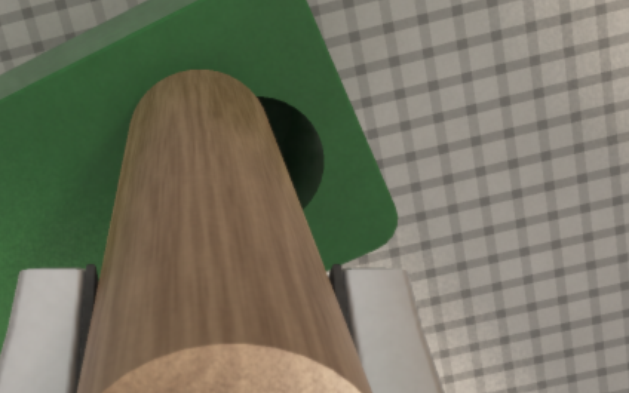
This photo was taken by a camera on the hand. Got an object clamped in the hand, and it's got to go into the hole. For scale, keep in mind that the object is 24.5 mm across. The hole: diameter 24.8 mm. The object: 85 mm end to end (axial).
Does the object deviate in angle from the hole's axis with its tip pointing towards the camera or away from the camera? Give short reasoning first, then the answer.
Tip at (199,138)
50 mm back along its center line: (210,269)
If it were straight, that would be at (209,247)
The difference has a component of 21.1 px away from the camera
At about 8.09 px/mm, that's 21.1 / 8.09 = 2.6 mm
Its tail end leans asin(2.6 / 50) = 3° that way, so its tip points towards the camera
=> Towards
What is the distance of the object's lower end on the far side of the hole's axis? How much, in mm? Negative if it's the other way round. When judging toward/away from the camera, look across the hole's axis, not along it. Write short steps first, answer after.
Tip at (199,138), hole at (254,165)
Gap along the axis ≈ 1.8 mm
Pushed straight in, it lands at (198,136)
Its miss has a component of 40.1 px towards the camera
Scale that way ≈ 5.44 px/mm
Offset = 40.1 / 5.44 = 7.4 mm
=> -7.4
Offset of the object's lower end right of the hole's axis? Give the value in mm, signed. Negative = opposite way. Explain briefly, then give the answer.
Tip at (199,138), hole at (254,165)
Gap along the axis ≈ 1.8 mm
Pushed straight in, it lands at (198,136)
Its miss has a component of 48.3 px left
Scale that way ≈ 5.66 px/mm
Offset = 48.3 / 5.66 = 8.5 mm
=> -8.5
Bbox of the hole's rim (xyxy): [185, 96, 324, 229]
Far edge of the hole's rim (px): (267,228)
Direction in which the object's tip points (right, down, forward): [0.00, -0.36, 0.93]
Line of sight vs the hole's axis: 17 deg
